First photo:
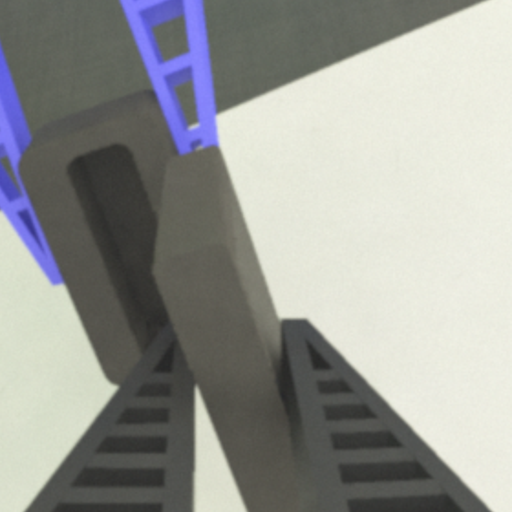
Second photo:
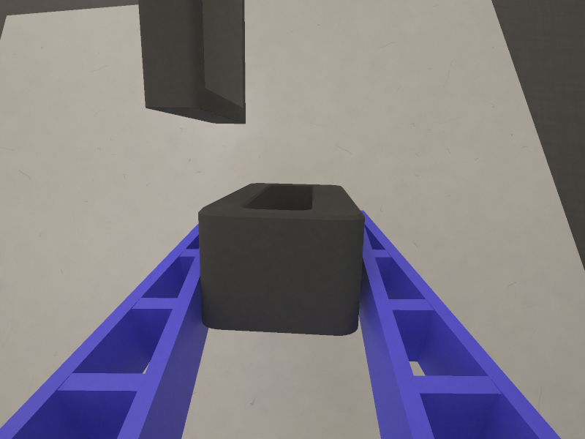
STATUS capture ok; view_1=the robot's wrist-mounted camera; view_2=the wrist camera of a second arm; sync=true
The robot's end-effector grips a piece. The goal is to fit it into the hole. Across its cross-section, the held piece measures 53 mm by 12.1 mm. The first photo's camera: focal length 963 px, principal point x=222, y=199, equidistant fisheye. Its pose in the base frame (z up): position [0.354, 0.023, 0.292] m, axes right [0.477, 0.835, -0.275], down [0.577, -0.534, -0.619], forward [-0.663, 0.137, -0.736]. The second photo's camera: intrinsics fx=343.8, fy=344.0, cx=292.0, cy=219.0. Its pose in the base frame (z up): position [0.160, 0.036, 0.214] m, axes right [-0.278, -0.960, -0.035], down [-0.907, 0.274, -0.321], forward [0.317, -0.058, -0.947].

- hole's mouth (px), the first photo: x=136, y=259
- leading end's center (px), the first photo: x=230, y=263
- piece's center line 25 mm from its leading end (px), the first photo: x=234, y=310
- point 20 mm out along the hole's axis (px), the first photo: x=131, y=293
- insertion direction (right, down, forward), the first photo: [-0.02, -0.31, 0.95]
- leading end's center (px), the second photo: x=207, y=117
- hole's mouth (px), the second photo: x=286, y=193
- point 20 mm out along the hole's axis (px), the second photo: x=287, y=124
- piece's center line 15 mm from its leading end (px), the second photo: x=206, y=62
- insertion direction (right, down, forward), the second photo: [-0.02, 0.98, 0.20]
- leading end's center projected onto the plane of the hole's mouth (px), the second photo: x=209, y=191
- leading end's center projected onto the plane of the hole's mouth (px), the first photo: x=228, y=229
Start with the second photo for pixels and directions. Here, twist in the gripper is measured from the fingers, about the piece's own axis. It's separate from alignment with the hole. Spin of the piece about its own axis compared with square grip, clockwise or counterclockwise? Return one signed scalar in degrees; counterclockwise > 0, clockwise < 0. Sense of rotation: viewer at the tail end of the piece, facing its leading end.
+17.9
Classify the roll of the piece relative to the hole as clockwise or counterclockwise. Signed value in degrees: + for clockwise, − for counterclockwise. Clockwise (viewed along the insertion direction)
+0.4
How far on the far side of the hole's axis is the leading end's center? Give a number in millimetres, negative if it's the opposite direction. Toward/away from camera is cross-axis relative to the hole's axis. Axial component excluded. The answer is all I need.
+4.3
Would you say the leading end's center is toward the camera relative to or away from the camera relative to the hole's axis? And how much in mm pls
4.3 mm away
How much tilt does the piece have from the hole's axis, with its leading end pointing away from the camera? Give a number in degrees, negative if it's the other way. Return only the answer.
+0.7
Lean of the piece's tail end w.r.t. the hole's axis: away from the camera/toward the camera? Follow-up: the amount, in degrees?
0.7° toward
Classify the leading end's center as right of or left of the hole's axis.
left
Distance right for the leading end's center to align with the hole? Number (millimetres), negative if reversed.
+22.7
